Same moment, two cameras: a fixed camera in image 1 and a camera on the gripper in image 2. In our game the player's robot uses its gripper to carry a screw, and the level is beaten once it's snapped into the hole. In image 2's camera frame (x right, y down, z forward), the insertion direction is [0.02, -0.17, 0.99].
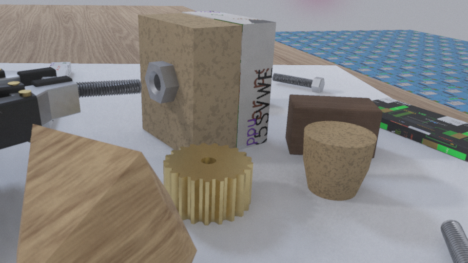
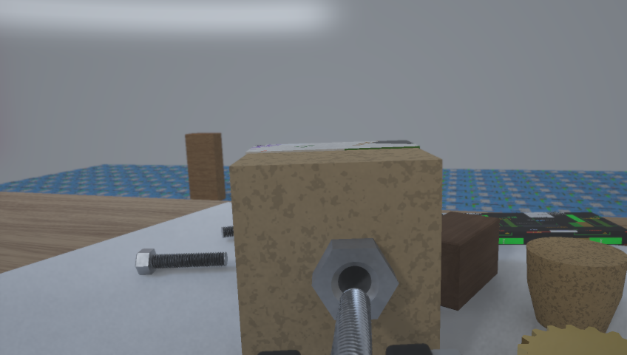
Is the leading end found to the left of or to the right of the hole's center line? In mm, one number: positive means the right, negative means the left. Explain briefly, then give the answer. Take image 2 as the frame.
Leading end at [354, 302], hole at [355, 284]
Gap along the axis ≈ 8.8 mm
Pushed straight in, it lands at [352, 287]
Its miss has a component of 3.5 px to the left
Scale that way ≈ 3.72 px/mm
Offset = 3.5 / 3.72 = 0.9 mm
So: -0.9
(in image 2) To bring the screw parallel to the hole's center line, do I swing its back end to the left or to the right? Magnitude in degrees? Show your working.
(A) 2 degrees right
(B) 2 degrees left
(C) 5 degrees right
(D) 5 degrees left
Leading end at [354, 302]
20 mm back along its center line: [352, 342]
If it were straight, that would be at [362, 347]
The difference has a component of 8.8 px to the left
At about 4.9 px/mm, that's 8.8 / 4.9 = 1.8 mm
Its back end leans asin(1.8 / 20) = 5° that way, so its leading end points to the right
So: C
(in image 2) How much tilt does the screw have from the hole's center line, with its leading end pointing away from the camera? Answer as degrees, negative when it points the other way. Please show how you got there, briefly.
If it were straight, the screw would be seen about 26° from end-on
It's seen about 23° from end-on
Its back end leans 26 - 23 = 3° nearer to the camera, so its leading end points further from the camera
So: 3
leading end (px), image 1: [139, 86]
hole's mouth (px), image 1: [154, 83]
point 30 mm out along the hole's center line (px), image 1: [101, 90]
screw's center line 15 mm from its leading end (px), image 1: [111, 88]
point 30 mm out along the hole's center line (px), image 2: [366, 346]
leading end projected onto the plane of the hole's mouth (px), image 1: [154, 84]
